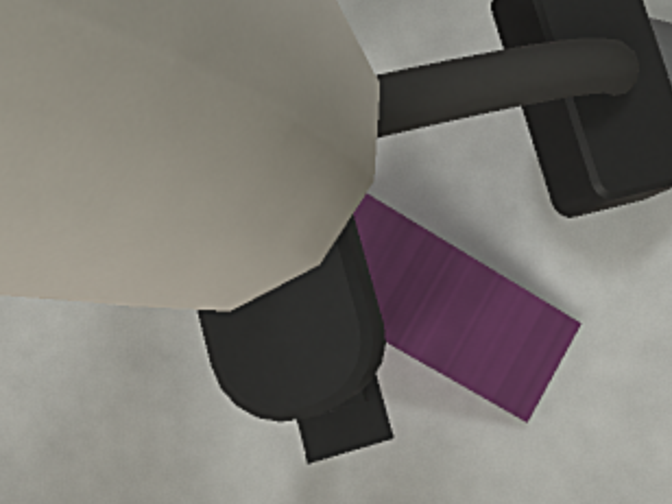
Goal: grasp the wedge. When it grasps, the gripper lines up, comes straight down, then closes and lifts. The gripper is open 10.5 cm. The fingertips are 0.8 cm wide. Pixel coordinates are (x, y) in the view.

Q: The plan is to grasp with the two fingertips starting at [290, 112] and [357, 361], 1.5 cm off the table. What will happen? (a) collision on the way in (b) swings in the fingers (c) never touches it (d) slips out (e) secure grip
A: d
